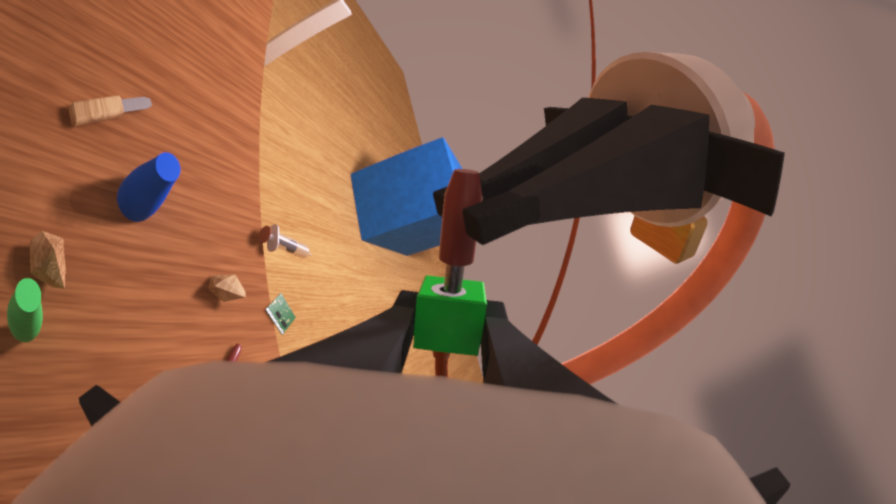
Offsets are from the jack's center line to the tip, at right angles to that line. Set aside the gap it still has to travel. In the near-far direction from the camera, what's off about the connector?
It's too near the camera.
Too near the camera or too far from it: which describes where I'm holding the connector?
Too near the camera.
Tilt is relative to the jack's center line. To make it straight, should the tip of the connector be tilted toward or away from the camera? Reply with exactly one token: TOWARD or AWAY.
TOWARD
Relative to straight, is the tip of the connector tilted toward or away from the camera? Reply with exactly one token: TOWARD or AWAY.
AWAY
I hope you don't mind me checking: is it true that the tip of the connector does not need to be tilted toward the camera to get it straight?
No
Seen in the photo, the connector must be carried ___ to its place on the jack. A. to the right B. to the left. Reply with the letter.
B
